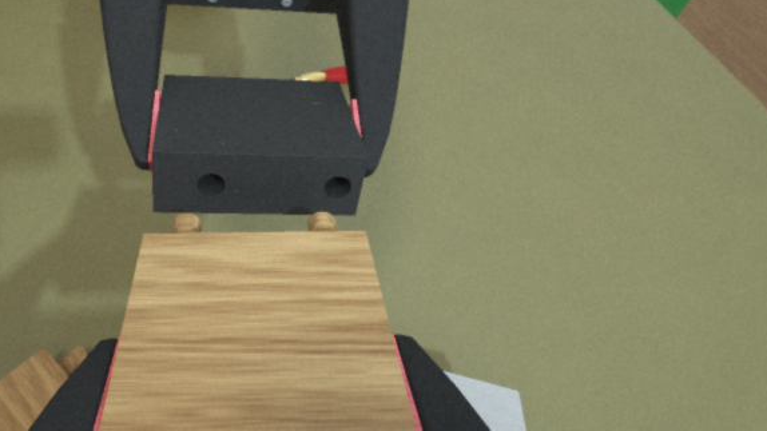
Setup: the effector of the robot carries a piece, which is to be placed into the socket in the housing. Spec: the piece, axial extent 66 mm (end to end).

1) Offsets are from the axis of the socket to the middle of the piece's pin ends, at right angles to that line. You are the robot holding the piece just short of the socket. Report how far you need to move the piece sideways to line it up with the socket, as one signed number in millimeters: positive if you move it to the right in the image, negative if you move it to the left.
+7.6 mm
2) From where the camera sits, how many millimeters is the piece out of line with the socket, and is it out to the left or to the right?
7.6 mm, to the left
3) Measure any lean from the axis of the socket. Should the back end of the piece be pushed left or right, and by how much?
Right, 3°
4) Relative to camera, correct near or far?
Near
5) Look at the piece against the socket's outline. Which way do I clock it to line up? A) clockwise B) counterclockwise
A
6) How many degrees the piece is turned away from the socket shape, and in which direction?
5° counterclockwise
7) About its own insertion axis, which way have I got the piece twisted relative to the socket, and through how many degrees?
Counterclockwise, through 5 degrees.
